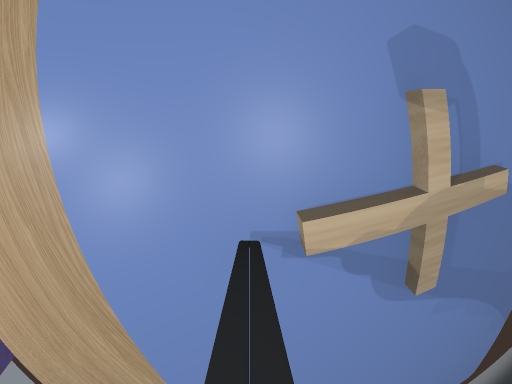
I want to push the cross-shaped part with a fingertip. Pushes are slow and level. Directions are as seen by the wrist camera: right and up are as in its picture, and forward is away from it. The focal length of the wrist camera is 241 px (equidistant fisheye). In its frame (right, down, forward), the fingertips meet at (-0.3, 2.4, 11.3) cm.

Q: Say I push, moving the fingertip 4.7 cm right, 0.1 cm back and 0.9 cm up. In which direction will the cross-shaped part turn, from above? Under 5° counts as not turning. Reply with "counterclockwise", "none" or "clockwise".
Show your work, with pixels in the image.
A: The push goes from (249, 243) to (345, 223).
In the image, it goes mostly right.
The center of mass is at (431, 201).
The push's line passes through the center of mass.
Pushing right, through the center of mass, slides it with almost no turn.
Answer: none
